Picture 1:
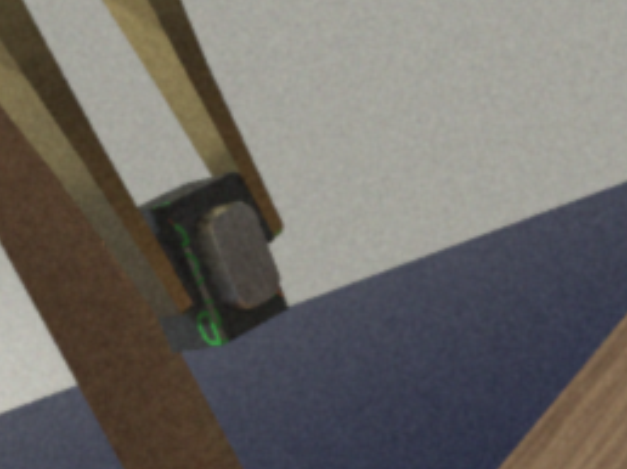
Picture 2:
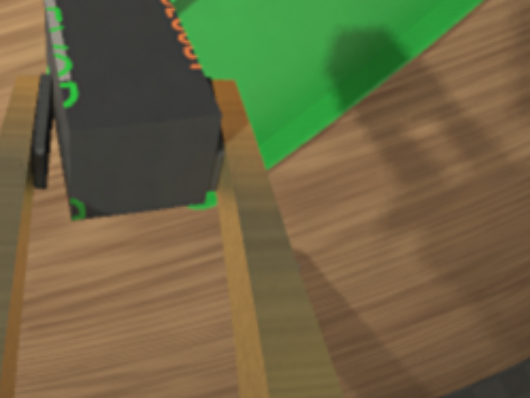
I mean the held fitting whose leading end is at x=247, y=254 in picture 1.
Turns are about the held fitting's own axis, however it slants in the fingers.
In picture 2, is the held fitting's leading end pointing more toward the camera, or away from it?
away
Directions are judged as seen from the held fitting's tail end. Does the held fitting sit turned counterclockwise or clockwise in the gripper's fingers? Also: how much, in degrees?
10° counterclockwise
